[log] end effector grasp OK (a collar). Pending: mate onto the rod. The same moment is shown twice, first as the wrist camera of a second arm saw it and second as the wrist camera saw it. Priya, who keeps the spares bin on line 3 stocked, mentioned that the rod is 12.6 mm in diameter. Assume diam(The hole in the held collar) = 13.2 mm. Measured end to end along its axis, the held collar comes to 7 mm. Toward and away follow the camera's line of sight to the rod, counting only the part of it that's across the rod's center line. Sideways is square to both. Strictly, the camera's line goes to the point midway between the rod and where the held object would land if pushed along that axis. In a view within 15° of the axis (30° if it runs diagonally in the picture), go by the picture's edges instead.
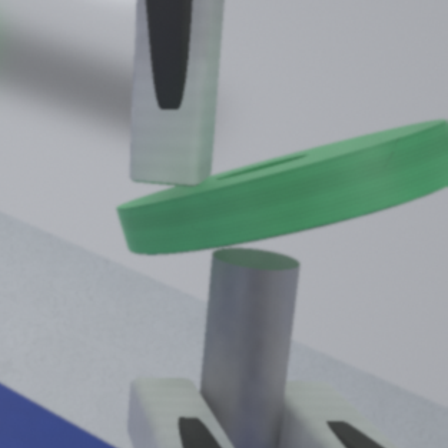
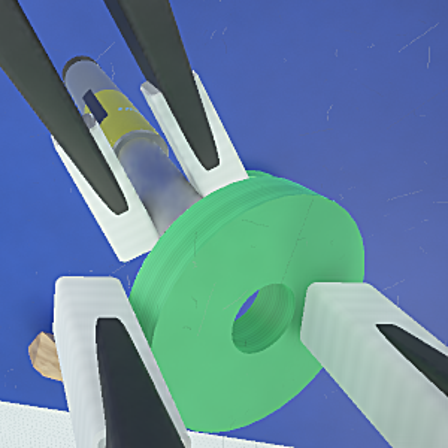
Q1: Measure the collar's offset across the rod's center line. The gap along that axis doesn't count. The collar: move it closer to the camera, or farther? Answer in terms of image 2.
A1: Farther
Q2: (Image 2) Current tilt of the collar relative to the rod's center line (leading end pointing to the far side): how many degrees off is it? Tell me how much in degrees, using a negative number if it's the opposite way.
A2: -13
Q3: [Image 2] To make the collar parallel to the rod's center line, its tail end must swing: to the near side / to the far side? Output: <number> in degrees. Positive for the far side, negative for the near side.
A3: -13
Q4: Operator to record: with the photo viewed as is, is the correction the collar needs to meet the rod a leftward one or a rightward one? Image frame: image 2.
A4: Rightward
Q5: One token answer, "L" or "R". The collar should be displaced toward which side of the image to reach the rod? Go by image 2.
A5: R
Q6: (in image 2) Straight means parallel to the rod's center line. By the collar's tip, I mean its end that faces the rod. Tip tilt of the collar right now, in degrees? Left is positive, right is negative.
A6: +16°
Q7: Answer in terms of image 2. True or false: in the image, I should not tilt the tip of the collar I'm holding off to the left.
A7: True
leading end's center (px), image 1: (274, 213)
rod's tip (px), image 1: (254, 258)
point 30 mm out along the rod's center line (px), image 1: (274, 64)
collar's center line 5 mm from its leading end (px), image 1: (264, 181)
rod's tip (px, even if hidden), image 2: (223, 276)
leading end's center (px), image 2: (231, 292)
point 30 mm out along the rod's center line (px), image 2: (312, 402)
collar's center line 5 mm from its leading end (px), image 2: (253, 310)
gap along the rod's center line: 8 mm
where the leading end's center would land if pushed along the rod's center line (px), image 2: (213, 267)
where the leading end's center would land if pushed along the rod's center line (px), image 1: (269, 263)
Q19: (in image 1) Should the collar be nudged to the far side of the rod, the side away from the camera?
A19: Yes
